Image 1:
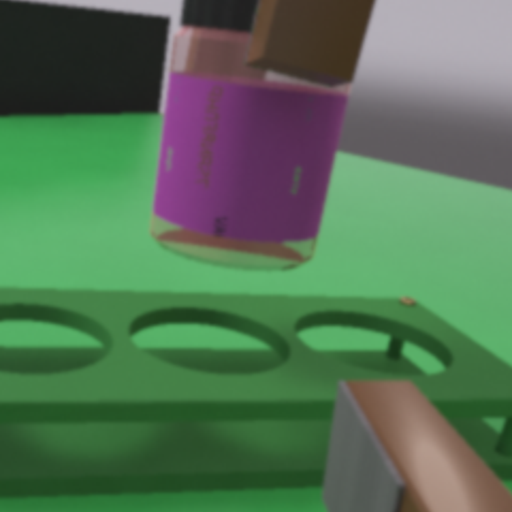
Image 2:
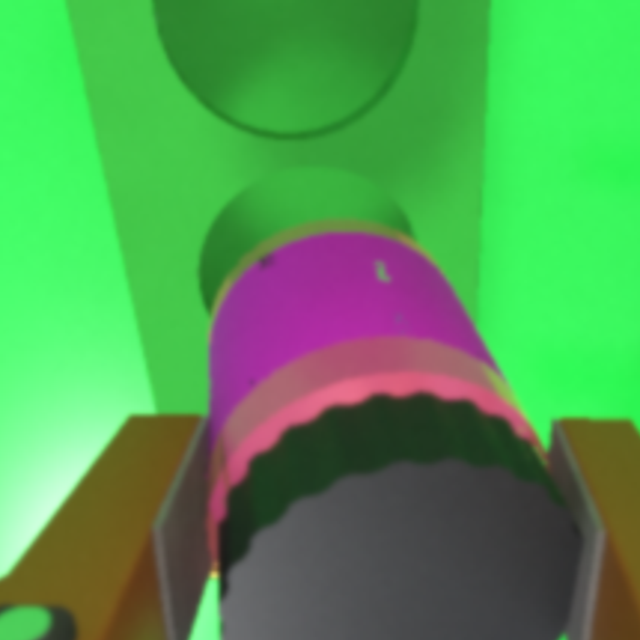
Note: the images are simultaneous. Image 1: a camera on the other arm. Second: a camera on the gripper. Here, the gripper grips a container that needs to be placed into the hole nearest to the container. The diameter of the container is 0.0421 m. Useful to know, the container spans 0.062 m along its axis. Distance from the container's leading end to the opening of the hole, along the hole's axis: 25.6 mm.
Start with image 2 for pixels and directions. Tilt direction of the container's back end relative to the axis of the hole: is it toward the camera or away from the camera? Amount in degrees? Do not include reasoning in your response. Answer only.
Toward, 1°
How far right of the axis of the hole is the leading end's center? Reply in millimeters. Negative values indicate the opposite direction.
1.1
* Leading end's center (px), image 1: (229,248)
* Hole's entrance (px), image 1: (209,337)
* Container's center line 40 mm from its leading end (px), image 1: (257,84)
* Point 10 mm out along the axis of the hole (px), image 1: (214,303)
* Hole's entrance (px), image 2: (312,275)
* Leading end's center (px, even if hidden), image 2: (334,331)
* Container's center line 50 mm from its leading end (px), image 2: (387,530)
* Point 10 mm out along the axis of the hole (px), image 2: (318,298)
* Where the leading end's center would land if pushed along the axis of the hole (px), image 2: (315,268)
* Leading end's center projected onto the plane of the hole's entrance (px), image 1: (214,339)
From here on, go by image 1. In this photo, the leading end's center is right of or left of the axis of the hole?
Right
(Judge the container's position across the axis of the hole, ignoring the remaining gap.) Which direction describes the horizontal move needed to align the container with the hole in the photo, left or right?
Left
